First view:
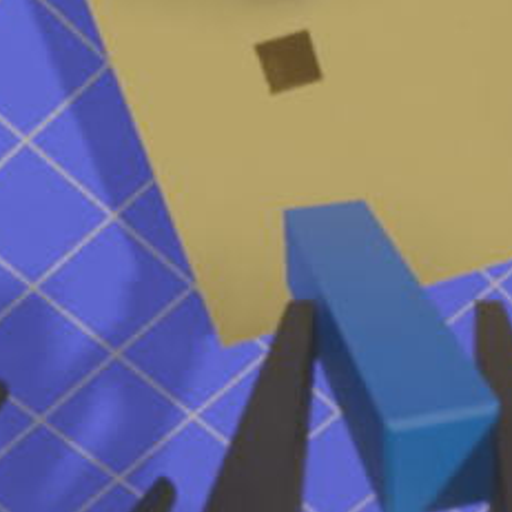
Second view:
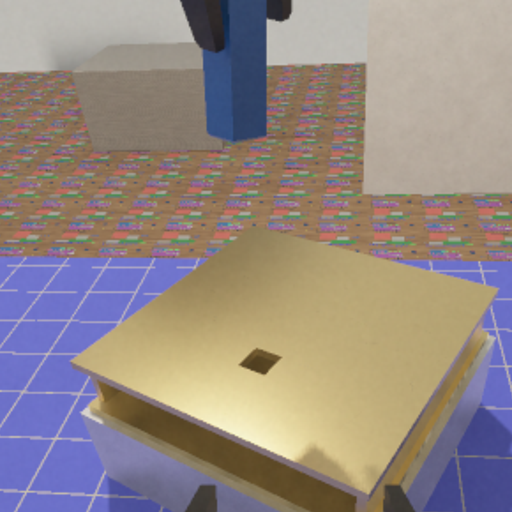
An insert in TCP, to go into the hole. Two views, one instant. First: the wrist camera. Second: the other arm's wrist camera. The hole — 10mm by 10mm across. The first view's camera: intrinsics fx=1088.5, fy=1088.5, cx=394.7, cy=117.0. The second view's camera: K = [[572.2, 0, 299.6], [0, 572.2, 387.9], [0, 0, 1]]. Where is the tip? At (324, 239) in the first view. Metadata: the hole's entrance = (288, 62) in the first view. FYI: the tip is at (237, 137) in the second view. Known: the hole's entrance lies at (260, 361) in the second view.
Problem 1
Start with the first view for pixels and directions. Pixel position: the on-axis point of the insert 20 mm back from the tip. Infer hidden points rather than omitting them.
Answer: (366, 319)

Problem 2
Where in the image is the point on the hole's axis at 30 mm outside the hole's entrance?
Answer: (298, 123)

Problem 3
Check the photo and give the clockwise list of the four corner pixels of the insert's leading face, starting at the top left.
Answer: (287, 211), (358, 202), (359, 267), (290, 276)

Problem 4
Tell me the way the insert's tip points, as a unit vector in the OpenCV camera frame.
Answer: [-0.28, -0.31, 0.91]

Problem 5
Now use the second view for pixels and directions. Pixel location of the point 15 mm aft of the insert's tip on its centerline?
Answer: (234, 63)

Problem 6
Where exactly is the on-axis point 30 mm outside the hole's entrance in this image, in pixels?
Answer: (250, 277)

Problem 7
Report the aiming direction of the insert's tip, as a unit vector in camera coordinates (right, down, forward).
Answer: [-0.03, 0.81, 0.58]

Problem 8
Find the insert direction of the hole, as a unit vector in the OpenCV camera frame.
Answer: [0.05, 0.73, 0.68]

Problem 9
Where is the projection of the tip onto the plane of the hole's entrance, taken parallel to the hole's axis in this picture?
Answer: (263, 360)

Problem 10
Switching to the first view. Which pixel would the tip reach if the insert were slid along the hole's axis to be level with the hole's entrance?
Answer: (293, 64)

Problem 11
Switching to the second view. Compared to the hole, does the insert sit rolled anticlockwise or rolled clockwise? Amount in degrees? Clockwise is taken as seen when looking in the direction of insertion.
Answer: 15° clockwise

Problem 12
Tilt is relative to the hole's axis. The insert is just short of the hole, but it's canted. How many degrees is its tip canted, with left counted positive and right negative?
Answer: +5°

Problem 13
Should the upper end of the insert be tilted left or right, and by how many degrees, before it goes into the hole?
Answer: Left, 5 degrees

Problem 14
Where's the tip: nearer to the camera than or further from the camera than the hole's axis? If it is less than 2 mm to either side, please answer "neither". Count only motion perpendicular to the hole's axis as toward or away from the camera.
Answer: neither

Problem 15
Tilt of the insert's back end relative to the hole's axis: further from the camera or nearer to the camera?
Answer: Further
